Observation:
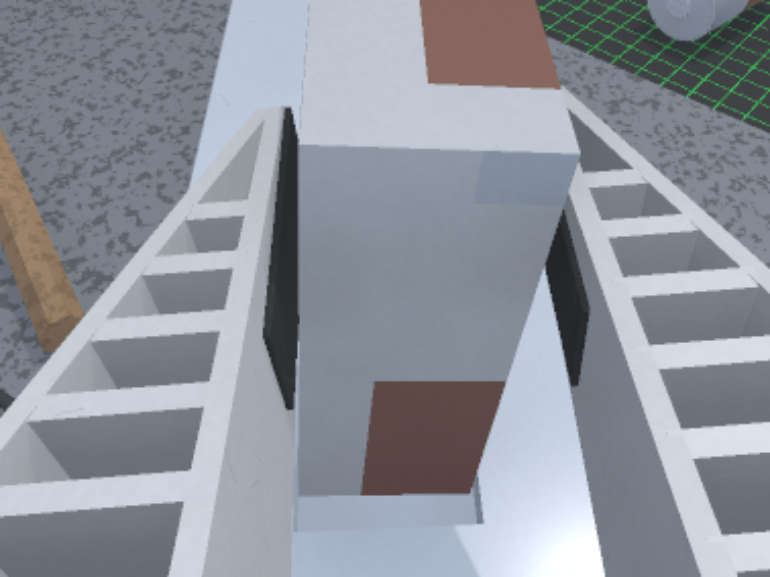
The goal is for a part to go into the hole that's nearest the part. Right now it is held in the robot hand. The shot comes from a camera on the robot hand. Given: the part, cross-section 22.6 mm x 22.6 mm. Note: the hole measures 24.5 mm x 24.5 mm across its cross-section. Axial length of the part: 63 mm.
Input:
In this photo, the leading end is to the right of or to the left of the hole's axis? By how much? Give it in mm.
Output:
1 mm left
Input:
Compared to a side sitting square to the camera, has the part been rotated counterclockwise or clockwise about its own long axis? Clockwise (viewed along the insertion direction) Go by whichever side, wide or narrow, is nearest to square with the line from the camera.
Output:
Counterclockwise
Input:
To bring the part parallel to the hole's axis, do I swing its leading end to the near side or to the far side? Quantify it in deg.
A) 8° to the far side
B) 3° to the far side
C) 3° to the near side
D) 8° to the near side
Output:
C
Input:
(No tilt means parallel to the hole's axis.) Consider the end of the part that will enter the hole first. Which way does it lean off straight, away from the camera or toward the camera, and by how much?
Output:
Away from the camera, 3°
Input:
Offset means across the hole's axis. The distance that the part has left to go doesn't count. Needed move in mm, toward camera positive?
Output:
3 mm
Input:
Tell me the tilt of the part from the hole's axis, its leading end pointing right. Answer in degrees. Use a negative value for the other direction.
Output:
-3
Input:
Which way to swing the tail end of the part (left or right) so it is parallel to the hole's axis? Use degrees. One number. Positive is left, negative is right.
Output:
3
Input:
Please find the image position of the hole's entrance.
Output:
(386, 438)
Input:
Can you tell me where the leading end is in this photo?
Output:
(383, 414)
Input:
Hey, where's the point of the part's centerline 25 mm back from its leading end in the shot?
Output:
(397, 311)
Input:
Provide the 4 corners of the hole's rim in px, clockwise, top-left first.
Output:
(302, 365), (464, 361), (483, 524), (292, 532)
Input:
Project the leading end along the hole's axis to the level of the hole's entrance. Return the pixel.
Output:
(382, 419)
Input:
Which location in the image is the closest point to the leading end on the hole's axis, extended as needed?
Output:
(386, 433)
